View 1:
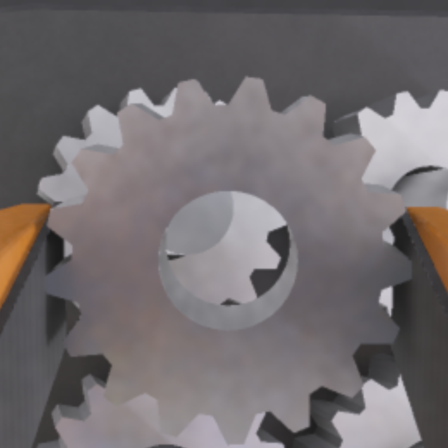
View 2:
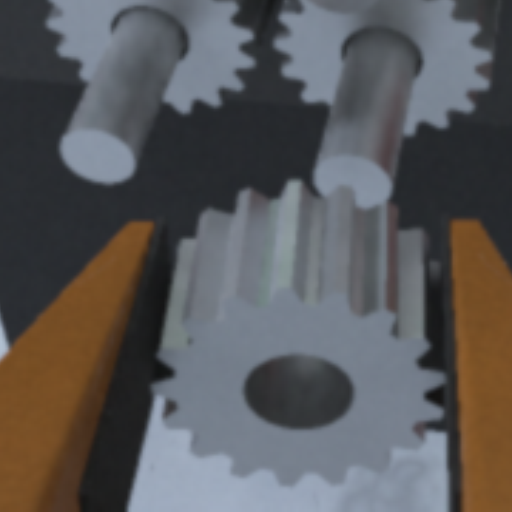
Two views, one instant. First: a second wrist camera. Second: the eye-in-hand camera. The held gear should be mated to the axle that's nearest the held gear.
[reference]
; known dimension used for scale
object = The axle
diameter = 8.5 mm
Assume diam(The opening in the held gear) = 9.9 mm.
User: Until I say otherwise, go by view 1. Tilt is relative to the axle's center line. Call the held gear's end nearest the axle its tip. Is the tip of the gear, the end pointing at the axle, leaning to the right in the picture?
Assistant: Yes
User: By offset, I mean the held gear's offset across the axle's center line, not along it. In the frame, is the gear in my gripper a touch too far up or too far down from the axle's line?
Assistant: down
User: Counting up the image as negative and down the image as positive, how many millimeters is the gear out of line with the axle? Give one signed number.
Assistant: +3.3 mm
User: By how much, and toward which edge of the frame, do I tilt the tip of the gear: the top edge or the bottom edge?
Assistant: 6° toward the bottom edge
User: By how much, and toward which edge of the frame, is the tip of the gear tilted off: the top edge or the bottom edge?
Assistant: 6° toward the top edge
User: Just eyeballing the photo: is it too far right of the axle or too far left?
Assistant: It's too far right.
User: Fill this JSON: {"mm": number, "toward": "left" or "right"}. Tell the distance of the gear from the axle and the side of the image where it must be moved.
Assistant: {"mm": 1.4, "toward": "left"}
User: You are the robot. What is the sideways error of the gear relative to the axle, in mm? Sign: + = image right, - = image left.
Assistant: +1.4 mm
